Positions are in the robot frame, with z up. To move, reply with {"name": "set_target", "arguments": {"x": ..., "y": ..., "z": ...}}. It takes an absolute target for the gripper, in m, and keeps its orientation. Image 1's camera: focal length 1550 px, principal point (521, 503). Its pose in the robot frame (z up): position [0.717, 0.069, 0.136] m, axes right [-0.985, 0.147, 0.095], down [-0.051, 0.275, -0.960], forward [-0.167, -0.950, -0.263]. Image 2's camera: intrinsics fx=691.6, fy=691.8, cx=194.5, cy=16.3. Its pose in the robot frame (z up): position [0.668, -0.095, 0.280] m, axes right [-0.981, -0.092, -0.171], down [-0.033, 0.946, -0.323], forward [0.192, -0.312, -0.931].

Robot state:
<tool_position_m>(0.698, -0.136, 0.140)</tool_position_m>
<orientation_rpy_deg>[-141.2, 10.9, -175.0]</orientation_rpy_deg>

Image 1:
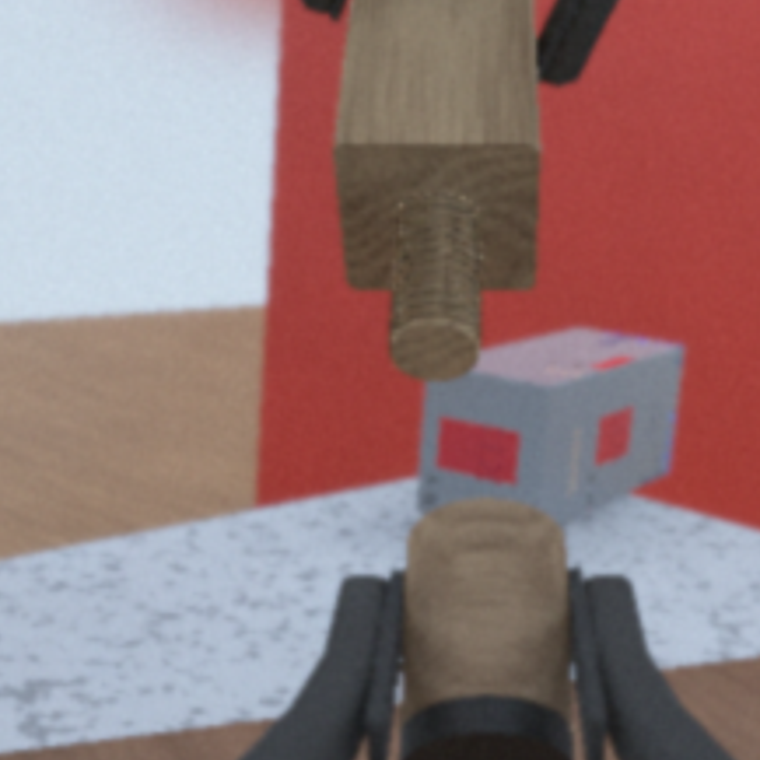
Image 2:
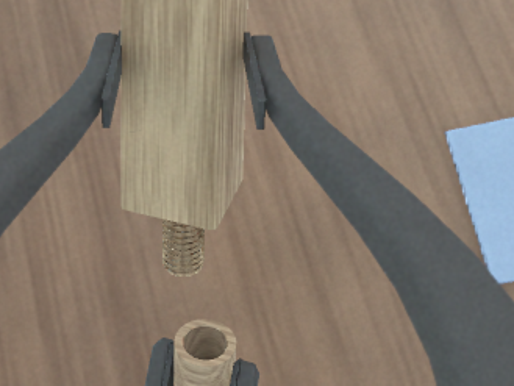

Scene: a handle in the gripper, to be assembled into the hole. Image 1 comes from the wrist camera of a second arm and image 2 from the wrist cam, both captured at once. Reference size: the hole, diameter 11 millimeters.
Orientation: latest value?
[-141.2, 10.9, -175.0]
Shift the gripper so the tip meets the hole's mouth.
{"name": "set_target", "arguments": {"x": 0.693, "y": -0.118, "z": 0.125}}
